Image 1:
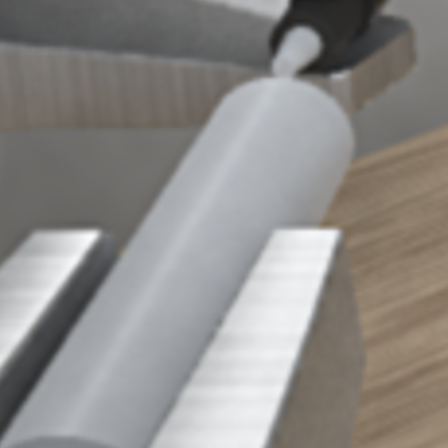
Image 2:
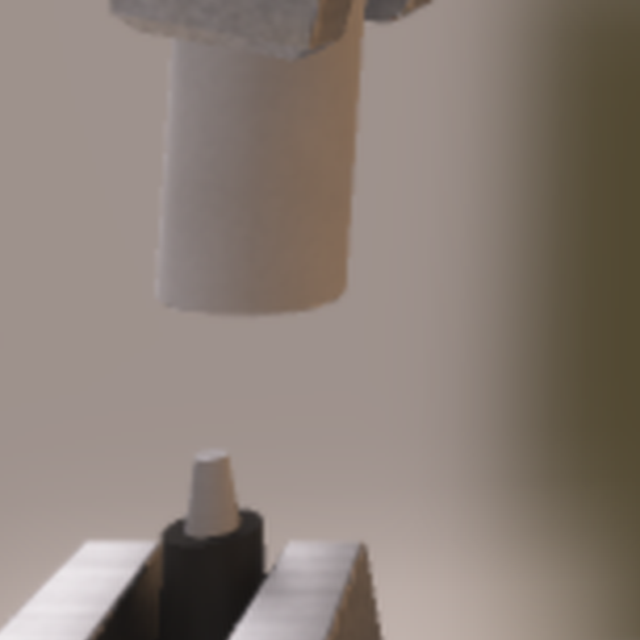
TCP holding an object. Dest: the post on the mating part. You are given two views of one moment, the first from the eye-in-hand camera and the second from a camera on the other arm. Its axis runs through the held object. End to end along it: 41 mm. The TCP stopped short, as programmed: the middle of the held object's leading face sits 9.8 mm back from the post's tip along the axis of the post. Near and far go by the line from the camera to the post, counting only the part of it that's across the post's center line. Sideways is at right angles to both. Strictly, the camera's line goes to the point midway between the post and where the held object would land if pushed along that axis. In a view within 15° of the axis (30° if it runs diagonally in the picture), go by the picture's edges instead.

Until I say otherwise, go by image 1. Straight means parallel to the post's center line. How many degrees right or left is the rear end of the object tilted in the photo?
4.0° right.
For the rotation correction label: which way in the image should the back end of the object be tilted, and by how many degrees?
Left, 4.0°
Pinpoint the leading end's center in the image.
[283, 137]
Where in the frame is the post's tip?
[283, 68]
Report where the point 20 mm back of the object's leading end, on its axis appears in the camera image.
[195, 291]
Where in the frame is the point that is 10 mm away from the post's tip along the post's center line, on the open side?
[239, 124]
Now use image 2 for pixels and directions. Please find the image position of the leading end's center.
[251, 294]
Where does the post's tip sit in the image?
[211, 454]
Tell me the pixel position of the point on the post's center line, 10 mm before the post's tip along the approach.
[208, 306]
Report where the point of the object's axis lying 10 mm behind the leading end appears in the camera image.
[261, 148]
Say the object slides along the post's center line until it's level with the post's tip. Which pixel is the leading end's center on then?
[254, 435]
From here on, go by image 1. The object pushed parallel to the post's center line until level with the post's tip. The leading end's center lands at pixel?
[323, 82]
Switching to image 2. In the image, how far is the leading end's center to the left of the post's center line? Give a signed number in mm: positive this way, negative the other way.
-3
